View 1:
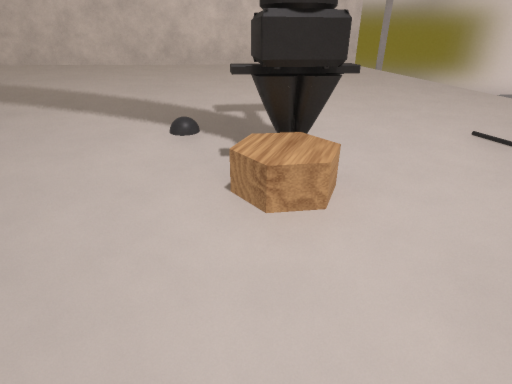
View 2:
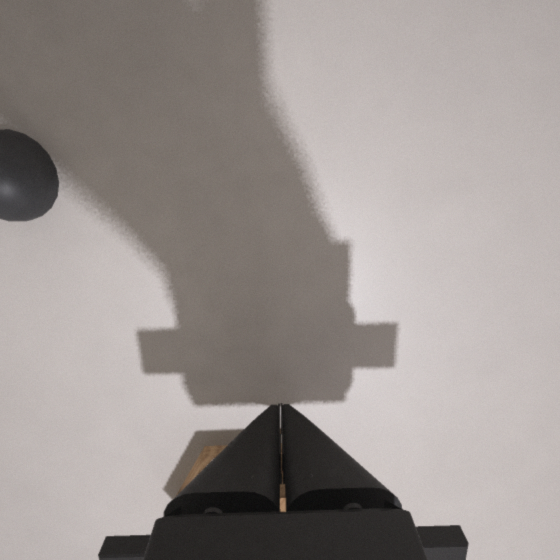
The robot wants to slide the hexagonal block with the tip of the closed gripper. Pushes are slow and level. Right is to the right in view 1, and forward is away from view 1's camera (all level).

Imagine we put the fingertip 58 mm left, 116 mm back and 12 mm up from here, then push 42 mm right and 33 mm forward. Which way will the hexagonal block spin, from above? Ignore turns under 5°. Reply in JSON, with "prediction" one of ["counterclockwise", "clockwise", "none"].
{"prediction": "counterclockwise"}
